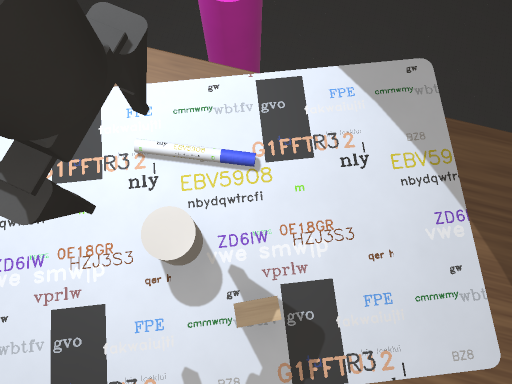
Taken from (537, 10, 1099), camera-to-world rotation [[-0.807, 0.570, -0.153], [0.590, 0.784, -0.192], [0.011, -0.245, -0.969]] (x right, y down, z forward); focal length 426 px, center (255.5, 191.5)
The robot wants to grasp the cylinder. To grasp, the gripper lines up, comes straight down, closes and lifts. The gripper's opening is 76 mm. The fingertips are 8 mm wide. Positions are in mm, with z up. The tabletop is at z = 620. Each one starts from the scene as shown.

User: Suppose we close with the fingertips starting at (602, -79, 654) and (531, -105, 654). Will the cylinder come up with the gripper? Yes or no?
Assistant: Yes

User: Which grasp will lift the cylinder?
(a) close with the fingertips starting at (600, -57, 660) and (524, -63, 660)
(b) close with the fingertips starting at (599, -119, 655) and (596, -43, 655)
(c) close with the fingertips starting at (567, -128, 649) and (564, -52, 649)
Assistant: (c)

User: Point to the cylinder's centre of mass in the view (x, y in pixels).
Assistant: (174, 237)
